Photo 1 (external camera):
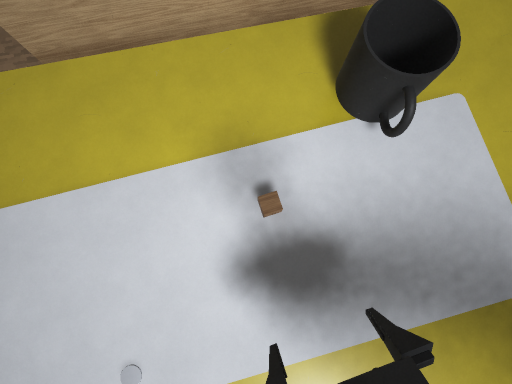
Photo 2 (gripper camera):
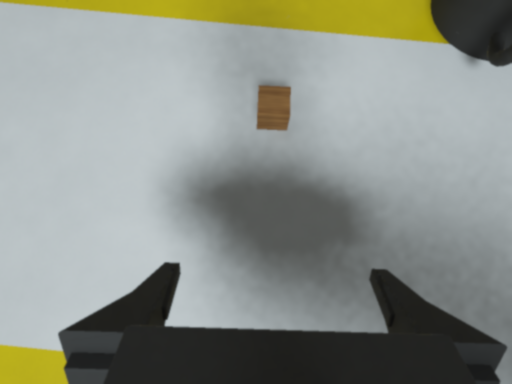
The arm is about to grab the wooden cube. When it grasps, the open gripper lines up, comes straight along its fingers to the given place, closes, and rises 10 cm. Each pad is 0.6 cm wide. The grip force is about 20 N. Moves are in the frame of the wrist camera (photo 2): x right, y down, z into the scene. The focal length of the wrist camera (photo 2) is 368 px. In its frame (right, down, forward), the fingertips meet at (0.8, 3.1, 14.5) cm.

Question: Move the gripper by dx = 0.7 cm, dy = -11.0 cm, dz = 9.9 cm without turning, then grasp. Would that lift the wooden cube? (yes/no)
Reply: no

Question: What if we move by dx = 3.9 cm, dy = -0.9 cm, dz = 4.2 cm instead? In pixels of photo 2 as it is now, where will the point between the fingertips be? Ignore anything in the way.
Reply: (348, 235)

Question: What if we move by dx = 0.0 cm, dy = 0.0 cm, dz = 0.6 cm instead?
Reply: (274, 267)

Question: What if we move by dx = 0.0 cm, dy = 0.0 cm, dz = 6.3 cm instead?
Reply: (269, 246)

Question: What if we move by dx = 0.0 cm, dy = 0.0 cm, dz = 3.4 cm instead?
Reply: (272, 255)
